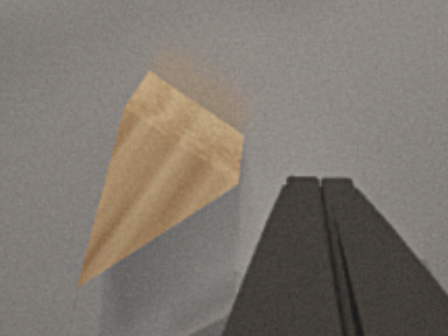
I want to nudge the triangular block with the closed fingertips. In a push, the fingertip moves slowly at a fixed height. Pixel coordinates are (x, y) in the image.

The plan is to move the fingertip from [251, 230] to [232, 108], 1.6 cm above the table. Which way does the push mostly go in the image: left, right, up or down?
up

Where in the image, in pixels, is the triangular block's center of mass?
[157, 167]

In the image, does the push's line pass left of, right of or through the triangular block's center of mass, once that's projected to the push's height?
Right of it

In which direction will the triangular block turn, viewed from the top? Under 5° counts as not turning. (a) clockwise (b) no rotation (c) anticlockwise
c
